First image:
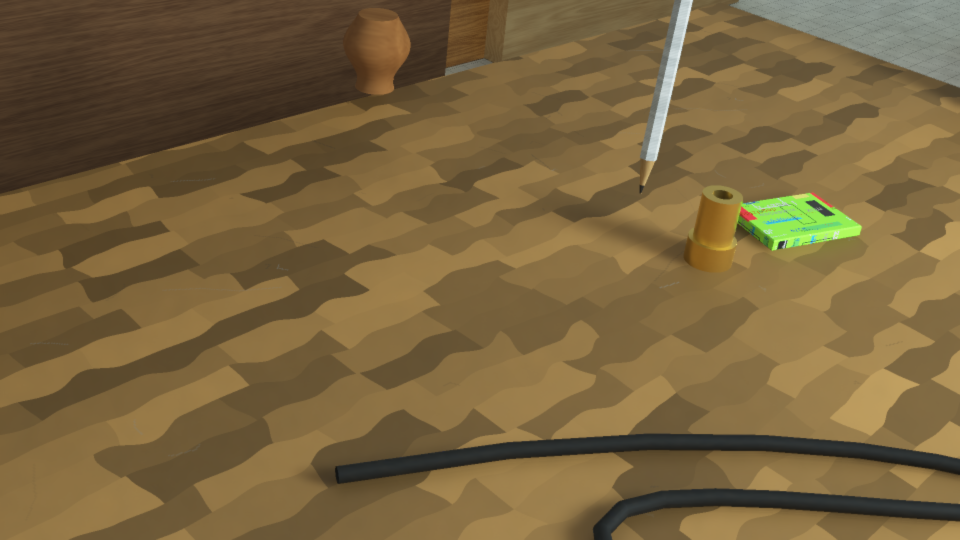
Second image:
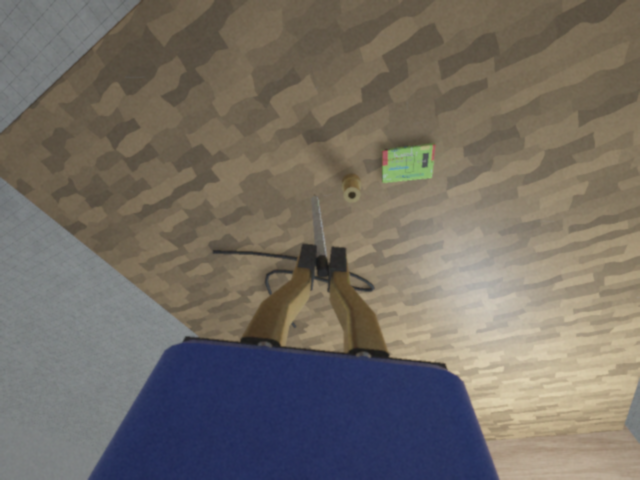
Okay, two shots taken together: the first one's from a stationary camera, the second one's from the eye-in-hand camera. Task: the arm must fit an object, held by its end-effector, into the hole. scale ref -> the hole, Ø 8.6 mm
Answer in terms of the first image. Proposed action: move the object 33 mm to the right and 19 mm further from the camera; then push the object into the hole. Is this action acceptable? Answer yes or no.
No. Tilt the object's rear end 12 degrees nearer to the camera, pivoting on its leading end. Then make that move, and push it straight in.
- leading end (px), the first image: (640, 193)
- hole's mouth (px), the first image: (722, 194)
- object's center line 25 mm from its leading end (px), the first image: (653, 134)
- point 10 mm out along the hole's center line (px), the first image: (727, 173)
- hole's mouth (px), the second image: (352, 195)
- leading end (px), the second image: (314, 194)
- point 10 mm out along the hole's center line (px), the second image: (352, 199)
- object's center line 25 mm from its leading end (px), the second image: (315, 202)
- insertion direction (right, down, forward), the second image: [0.07, -0.59, 0.81]
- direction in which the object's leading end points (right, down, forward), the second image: [-0.05, -0.45, 0.89]
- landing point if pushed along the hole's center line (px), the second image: (314, 193)
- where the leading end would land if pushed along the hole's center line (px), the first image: (639, 198)
